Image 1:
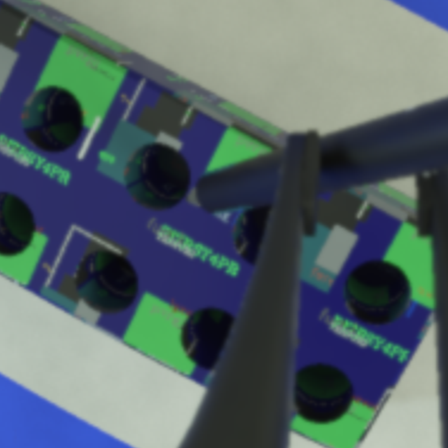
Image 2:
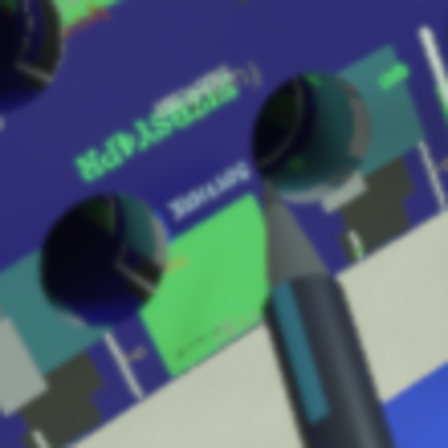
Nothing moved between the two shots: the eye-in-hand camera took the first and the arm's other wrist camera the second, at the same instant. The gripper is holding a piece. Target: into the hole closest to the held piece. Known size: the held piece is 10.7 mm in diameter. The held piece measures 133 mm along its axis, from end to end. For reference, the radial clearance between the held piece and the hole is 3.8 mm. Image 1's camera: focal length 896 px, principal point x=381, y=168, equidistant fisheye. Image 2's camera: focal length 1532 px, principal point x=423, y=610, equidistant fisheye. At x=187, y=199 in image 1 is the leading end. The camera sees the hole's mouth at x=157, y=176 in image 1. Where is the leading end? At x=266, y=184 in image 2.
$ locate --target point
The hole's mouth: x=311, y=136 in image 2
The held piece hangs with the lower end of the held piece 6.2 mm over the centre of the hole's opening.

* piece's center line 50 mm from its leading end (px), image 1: x=270, y=178
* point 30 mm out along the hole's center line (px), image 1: x=127, y=193
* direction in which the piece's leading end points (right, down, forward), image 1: [-0.53, 0.12, 0.84]
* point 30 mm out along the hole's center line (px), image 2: x=428, y=186
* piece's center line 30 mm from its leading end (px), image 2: x=324, y=368
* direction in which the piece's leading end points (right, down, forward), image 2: [-0.28, -0.87, 0.40]
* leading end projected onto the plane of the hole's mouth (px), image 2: x=246, y=174
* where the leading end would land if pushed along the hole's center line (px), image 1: x=191, y=195
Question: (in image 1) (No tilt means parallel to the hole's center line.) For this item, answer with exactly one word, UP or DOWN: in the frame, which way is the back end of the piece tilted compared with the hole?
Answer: UP
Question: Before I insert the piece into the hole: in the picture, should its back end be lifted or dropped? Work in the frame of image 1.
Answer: Dropped
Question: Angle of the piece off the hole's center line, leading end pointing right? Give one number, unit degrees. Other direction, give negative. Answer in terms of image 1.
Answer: -31.5
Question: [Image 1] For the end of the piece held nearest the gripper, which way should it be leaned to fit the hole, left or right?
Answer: left
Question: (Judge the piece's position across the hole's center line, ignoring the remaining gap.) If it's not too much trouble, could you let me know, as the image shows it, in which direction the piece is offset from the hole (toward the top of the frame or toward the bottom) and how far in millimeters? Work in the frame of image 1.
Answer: Toward the bottom of the frame, 5.0 mm
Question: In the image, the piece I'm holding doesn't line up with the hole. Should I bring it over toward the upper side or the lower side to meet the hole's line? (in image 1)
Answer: upper
